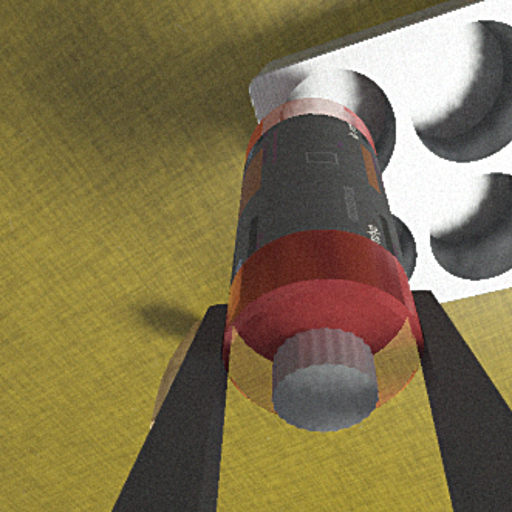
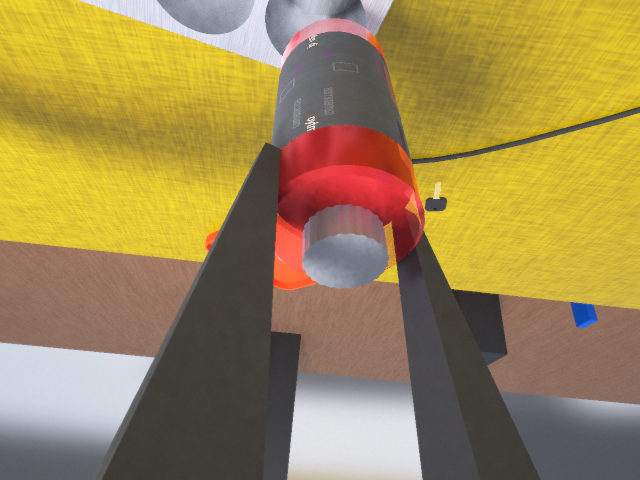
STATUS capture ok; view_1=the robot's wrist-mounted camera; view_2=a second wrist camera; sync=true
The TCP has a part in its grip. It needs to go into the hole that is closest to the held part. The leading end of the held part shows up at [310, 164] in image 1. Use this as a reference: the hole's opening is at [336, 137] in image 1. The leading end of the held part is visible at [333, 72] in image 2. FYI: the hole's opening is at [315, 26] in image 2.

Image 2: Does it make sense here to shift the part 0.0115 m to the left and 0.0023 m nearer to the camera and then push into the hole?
No. Swing the part's back end 3° to the left and 12° further from the camera, pivoting on its leading end. Then make that move, and push it straight in.

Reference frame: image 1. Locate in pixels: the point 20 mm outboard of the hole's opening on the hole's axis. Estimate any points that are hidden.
[337, 147]

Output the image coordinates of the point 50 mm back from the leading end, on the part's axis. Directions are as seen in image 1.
[314, 232]

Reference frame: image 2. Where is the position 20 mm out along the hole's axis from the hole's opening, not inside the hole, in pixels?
[312, 49]

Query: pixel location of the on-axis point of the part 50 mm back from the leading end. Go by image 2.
[336, 127]

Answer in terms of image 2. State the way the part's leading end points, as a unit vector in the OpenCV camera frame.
[-0.01, -0.74, 0.68]

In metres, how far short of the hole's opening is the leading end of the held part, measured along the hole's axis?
0.0327 m

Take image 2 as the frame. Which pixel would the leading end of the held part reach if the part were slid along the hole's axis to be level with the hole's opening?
[336, 33]

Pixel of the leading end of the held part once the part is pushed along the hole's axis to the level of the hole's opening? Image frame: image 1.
[311, 146]

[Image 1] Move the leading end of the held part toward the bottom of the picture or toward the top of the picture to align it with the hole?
up

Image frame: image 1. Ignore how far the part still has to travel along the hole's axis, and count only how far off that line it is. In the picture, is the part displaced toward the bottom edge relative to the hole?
Yes

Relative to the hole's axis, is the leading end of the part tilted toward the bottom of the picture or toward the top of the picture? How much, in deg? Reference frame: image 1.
up, 12°

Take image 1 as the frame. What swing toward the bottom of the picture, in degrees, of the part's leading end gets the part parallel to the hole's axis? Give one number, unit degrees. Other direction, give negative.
12
